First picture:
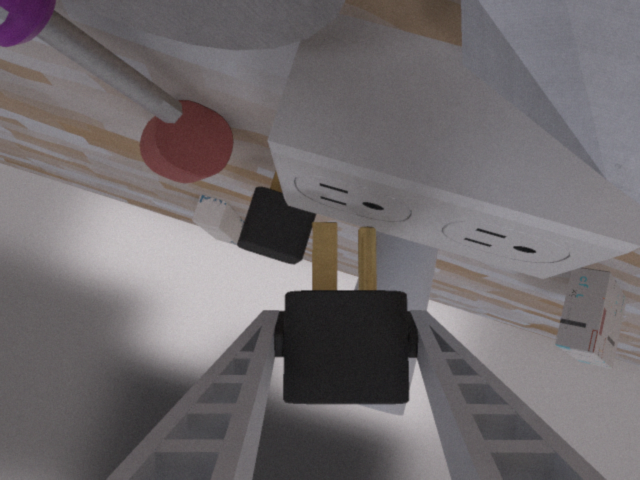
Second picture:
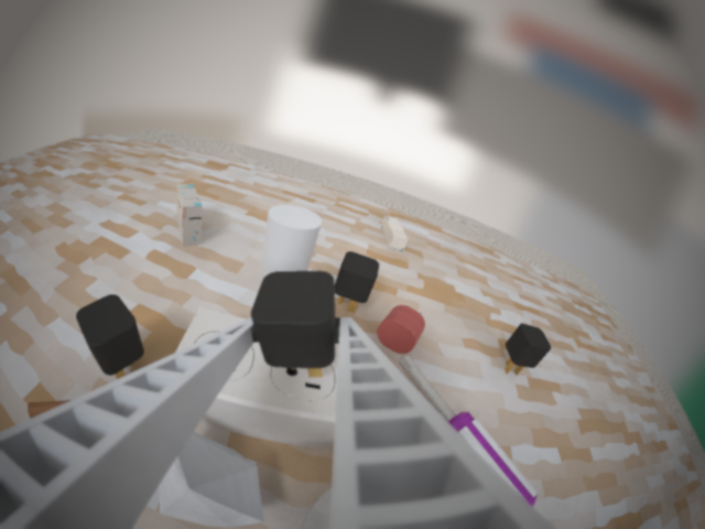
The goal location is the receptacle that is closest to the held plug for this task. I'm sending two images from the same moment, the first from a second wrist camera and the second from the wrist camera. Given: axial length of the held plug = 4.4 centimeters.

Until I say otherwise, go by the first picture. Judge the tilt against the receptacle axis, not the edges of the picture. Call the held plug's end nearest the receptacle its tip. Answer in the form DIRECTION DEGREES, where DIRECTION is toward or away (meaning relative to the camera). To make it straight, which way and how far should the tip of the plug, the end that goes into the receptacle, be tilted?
toward 2
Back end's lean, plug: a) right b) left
a
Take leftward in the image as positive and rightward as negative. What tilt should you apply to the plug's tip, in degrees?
-16°
